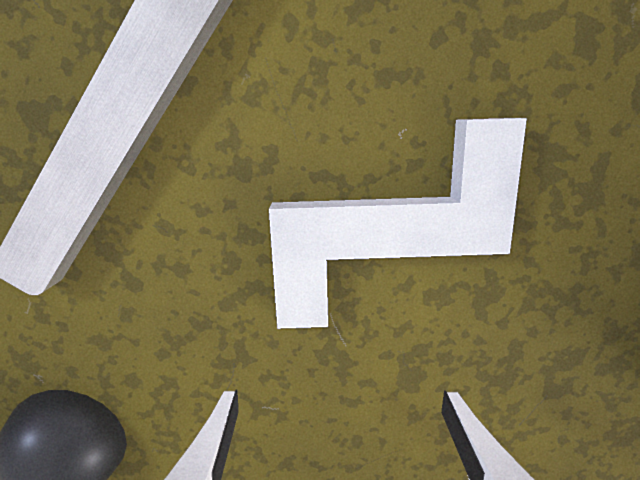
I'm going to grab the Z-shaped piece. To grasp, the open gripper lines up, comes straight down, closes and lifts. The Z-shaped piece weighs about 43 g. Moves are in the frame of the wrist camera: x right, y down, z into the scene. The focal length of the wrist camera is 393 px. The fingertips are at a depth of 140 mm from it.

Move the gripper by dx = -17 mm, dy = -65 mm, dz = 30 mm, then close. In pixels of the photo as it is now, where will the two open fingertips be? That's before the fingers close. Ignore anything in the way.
(213, 222) and (381, 224)

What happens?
A finger hits the Z-shaped piece on the way in.

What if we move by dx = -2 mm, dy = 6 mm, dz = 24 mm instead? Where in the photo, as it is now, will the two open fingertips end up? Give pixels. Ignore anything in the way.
(246, 390) and (420, 390)

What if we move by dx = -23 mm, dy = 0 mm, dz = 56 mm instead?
(215, 354) and (362, 355)

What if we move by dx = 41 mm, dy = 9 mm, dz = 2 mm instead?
(352, 423) and (552, 424)

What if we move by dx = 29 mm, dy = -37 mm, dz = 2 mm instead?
(319, 295) and (520, 297)
